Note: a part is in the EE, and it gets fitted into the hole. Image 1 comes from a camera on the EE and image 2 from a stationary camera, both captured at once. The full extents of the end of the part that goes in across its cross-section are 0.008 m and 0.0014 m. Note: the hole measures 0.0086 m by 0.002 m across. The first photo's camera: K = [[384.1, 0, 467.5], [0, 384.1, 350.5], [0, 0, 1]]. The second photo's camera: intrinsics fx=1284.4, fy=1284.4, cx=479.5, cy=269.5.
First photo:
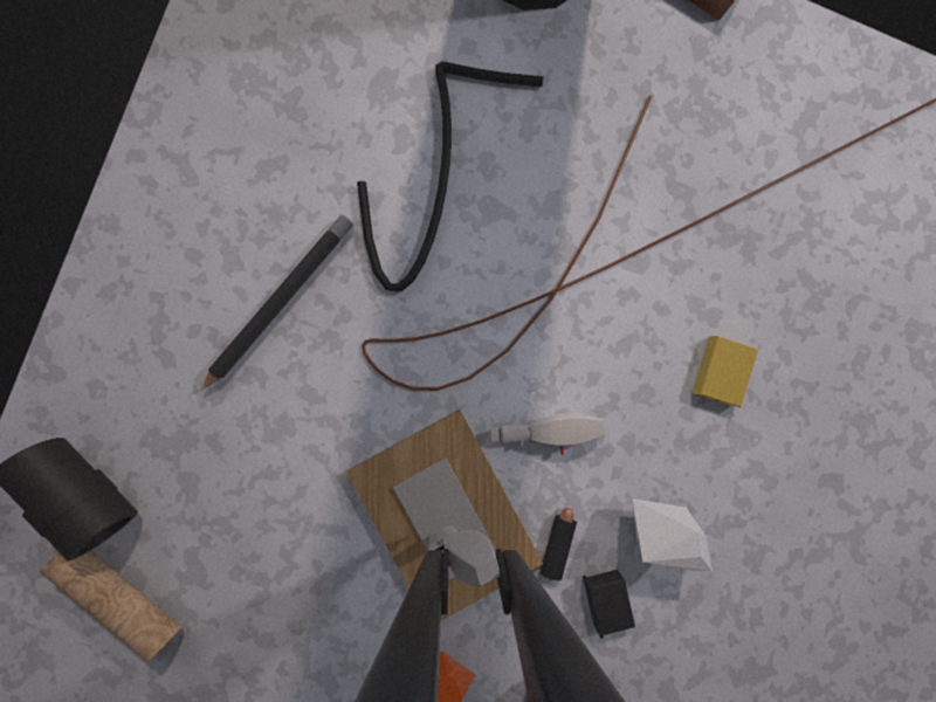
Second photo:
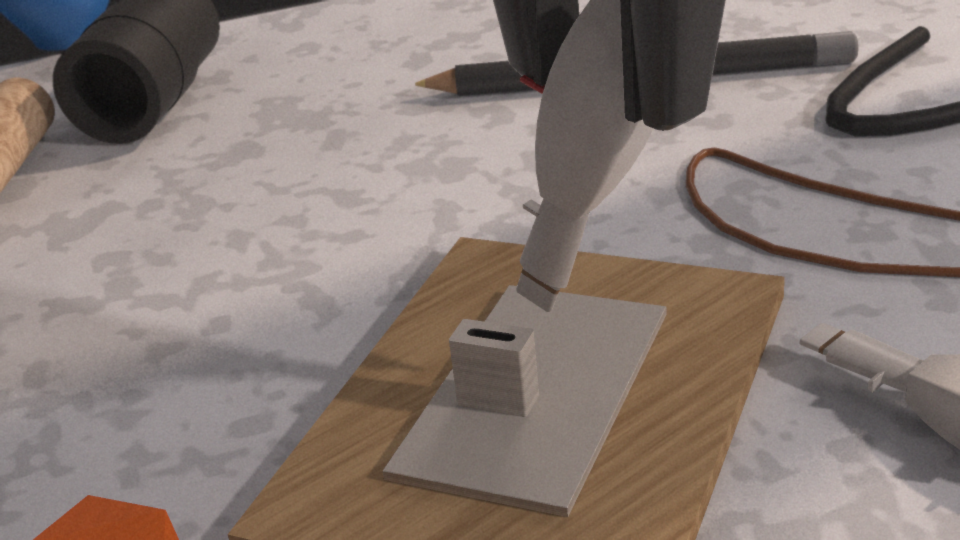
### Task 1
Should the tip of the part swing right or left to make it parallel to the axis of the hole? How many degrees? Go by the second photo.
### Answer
19° right

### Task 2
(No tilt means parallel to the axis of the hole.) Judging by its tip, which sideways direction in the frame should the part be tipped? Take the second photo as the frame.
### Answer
Right

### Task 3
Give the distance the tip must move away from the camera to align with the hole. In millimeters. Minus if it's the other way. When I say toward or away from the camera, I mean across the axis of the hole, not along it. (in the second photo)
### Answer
-7

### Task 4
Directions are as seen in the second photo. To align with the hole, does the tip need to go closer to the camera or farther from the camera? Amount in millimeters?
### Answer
7 mm closer

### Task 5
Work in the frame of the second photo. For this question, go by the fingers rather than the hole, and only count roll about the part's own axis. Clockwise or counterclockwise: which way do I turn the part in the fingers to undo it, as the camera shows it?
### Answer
clockwise

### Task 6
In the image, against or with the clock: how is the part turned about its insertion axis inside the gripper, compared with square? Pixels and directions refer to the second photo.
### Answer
against the clock

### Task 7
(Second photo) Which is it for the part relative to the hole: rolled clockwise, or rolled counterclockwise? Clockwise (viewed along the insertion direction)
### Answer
Clockwise

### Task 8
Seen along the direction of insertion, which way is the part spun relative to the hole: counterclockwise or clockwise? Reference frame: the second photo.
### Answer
It's spun clockwise.

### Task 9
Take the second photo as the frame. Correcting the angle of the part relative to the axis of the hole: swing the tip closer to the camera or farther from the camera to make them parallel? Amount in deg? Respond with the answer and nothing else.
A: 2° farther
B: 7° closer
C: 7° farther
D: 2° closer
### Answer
B

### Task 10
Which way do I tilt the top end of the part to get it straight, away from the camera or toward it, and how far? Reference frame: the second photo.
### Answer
Away from the camera, 7 degrees
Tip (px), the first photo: (441, 528)
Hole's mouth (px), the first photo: (442, 547)
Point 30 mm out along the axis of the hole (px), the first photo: (441, 582)
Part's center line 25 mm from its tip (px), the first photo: (456, 542)
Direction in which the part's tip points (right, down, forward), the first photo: [-0.33, 0.18, 0.93]
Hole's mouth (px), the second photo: (491, 334)
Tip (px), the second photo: (533, 300)
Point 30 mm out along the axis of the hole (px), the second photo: (474, 184)
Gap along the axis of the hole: 2 mm
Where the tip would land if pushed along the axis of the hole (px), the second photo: (534, 308)
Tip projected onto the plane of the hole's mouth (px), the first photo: (441, 527)
